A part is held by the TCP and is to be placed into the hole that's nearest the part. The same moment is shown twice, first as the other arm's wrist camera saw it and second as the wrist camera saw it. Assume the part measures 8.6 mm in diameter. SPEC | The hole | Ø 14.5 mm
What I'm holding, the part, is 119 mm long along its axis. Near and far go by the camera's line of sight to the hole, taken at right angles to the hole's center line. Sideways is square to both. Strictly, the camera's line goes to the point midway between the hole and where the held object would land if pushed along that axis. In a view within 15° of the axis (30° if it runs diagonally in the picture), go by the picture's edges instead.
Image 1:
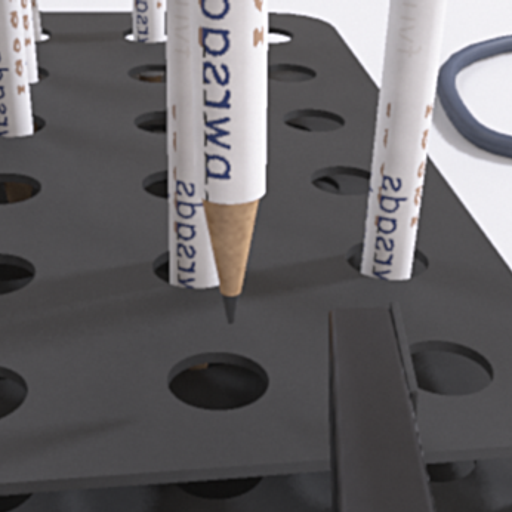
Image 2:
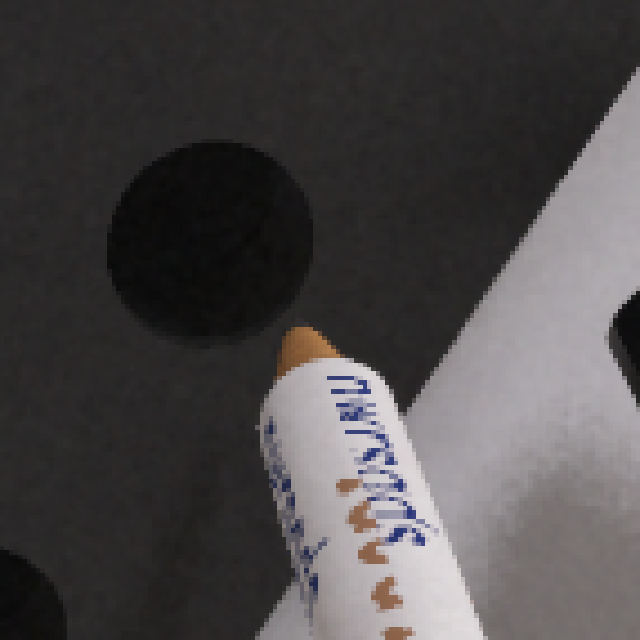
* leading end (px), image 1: x=230, y=322
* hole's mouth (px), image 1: x=218, y=380
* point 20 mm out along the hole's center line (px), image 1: x=220, y=255
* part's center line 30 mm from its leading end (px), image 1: x=229, y=99
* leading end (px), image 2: x=293, y=320
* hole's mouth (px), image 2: x=210, y=246
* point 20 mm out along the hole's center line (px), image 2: x=251, y=347
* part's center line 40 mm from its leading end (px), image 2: x=374, y=568
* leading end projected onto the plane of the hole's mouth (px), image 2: x=266, y=261
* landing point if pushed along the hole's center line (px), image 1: x=229, y=396
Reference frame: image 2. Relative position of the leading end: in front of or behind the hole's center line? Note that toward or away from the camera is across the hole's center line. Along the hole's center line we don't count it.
behind
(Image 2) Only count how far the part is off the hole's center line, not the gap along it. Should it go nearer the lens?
Yes
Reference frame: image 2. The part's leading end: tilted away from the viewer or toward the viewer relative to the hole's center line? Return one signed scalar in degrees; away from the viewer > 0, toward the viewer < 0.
1.0
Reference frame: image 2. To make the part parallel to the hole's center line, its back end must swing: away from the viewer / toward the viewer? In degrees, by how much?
away, 1.0°
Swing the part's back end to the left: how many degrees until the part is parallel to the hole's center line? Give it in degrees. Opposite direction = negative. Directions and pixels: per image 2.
-2.2
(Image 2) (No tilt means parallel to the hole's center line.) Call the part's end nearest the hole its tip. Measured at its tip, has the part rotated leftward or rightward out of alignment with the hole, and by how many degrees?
Rightward, 2.2°
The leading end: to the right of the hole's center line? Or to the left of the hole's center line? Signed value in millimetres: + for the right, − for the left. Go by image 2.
3
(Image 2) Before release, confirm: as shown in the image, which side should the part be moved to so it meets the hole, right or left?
Left
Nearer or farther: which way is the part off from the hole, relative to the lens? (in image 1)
Nearer
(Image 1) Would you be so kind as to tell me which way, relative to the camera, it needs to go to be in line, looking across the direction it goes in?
Away from the camera
